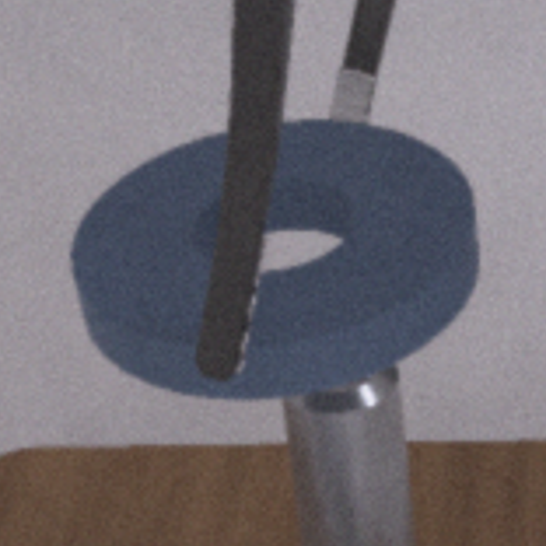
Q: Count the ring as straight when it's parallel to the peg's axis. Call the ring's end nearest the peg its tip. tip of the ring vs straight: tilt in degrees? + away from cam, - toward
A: +6°

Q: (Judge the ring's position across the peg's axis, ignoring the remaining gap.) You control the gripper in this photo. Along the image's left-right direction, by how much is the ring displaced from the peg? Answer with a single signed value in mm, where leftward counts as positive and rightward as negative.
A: +6.1 mm

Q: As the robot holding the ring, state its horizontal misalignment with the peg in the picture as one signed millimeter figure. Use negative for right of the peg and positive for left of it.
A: +6.1 mm

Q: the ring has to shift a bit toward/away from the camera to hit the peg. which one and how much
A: away, 7.1 mm

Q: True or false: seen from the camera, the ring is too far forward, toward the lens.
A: True

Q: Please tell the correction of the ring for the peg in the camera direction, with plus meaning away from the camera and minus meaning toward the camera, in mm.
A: +7.1 mm

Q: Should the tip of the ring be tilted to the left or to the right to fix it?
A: The tip should be tilted to the left.

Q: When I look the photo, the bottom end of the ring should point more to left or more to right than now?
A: left
